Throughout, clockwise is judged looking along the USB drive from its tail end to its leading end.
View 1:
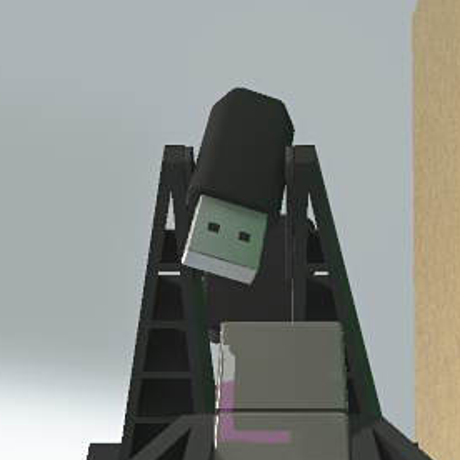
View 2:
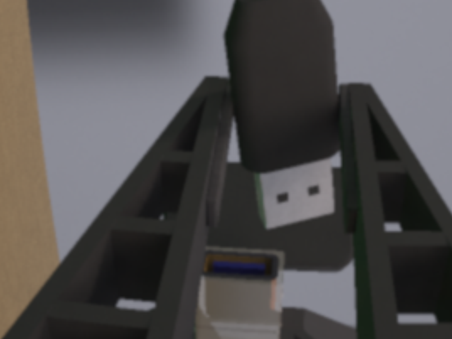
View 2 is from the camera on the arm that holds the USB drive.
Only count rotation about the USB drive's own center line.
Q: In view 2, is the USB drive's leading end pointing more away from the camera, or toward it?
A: away
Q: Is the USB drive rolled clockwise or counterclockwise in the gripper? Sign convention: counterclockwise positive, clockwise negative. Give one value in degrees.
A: 17.9
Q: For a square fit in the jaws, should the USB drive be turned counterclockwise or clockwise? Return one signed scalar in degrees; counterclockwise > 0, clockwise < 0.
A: -17.9
